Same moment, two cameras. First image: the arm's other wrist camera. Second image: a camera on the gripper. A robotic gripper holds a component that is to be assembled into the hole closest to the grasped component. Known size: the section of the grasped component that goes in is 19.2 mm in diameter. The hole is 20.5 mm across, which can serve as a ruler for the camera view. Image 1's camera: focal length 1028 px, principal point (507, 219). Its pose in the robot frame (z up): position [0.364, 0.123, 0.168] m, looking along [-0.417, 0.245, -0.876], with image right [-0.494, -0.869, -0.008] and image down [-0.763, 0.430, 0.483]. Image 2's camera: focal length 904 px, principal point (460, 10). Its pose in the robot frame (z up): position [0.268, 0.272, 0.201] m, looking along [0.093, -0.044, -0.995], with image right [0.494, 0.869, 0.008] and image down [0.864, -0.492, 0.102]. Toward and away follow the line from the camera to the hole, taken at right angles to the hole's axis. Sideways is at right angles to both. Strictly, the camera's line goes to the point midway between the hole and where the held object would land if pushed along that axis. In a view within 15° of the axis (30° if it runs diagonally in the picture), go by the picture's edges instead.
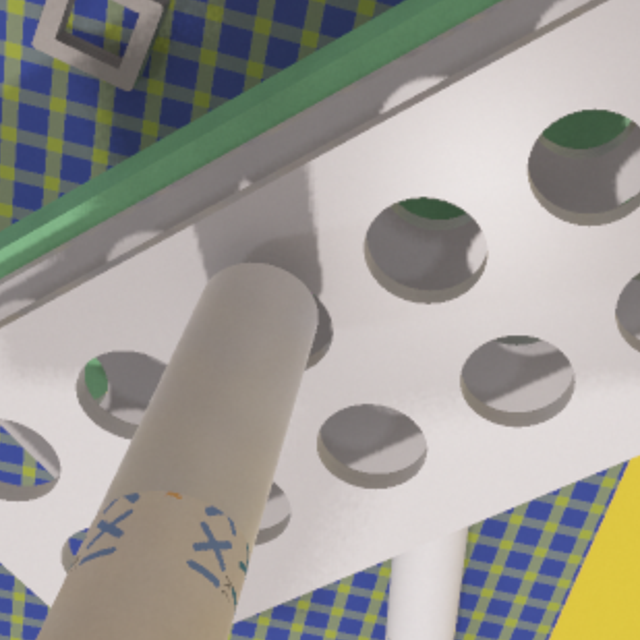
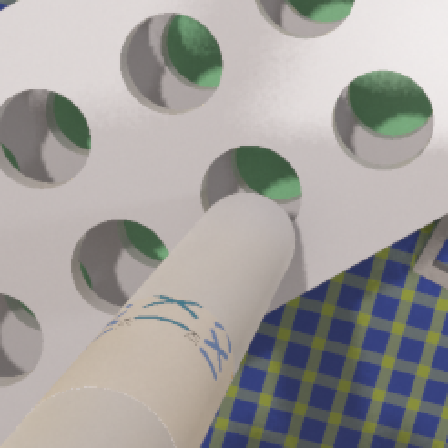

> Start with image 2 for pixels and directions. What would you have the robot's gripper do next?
Shift the component 0.007 m toward the top of the picture. Then push it straight in.
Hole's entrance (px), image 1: (273, 327)
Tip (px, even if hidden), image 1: (260, 308)
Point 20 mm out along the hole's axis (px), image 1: (246, 401)
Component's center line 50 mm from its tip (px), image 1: (172, 542)
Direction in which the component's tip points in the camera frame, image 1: [0.01, -0.50, 0.87]
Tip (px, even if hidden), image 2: (247, 238)
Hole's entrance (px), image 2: (251, 194)
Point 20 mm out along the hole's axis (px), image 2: (226, 228)
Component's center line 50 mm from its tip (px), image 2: (167, 358)
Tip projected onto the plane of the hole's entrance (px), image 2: (253, 229)
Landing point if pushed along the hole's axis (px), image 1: (267, 292)
